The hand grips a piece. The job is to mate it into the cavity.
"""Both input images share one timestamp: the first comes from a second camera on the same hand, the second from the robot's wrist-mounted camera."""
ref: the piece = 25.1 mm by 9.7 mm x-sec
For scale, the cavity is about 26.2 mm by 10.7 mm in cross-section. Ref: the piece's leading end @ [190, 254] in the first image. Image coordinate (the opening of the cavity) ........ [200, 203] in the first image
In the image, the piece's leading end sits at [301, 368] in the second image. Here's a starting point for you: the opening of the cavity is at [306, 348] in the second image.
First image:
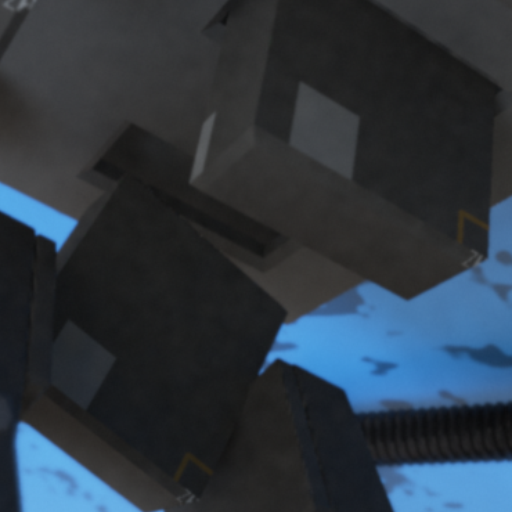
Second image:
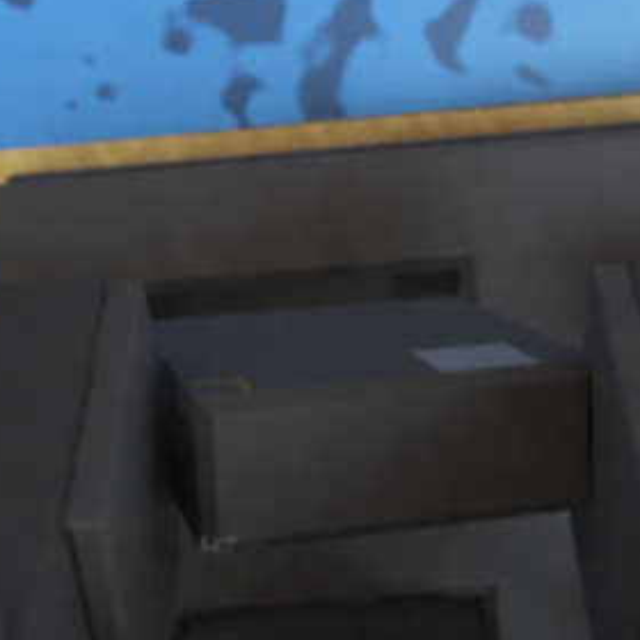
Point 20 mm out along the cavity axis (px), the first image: [169, 342]
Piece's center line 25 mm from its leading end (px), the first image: [96, 415]
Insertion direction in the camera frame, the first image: [0.22, -0.86, 0.45]
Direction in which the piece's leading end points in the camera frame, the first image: [0.44, -0.74, 0.51]
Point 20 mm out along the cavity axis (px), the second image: [297, 408]
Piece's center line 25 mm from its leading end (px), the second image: [389, 442]
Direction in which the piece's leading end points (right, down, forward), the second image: [-0.26, -0.20, 0.95]
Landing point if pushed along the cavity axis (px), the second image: [305, 347]
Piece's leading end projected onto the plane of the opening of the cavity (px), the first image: [201, 203]
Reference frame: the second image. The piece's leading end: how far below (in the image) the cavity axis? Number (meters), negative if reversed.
-0.0001
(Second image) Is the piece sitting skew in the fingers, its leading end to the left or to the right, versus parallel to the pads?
Left
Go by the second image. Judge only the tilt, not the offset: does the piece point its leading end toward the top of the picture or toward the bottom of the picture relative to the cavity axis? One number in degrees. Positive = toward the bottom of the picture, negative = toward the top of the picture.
+1.8
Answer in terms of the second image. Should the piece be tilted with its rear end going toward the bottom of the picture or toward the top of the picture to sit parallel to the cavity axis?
Down
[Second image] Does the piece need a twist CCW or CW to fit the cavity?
It needs a 2.8° twist CCW.
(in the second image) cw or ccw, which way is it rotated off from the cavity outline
cw
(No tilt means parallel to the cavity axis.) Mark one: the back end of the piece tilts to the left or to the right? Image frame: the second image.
right
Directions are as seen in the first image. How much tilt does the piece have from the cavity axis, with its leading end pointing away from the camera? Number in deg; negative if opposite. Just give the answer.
+5.8
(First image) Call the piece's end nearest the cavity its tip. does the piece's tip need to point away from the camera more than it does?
no
